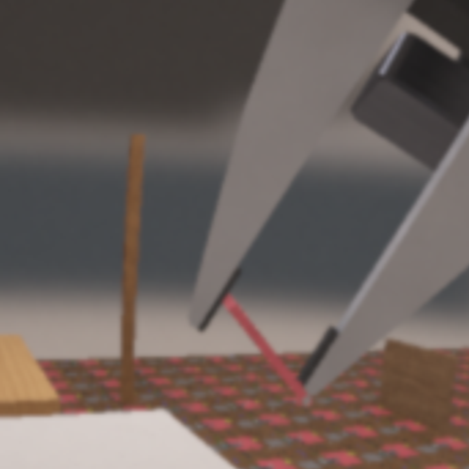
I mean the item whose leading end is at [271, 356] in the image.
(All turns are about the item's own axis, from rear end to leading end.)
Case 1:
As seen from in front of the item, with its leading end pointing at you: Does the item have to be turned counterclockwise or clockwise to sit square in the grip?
counterclockwise

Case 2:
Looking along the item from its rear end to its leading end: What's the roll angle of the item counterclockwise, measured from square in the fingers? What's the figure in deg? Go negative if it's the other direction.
19.8
